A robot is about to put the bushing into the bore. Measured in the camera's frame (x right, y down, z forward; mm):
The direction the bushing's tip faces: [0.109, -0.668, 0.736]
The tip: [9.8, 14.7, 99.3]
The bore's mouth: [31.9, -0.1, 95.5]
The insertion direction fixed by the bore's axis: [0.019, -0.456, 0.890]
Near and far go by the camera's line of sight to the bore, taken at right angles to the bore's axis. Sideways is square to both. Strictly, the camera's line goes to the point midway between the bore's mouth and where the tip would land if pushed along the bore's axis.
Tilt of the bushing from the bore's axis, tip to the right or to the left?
Right
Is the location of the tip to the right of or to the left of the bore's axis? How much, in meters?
Left, 0.0259 m
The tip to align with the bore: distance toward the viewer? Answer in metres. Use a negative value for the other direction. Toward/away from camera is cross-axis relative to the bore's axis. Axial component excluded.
0.0061
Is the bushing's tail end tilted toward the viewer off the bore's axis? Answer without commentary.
No
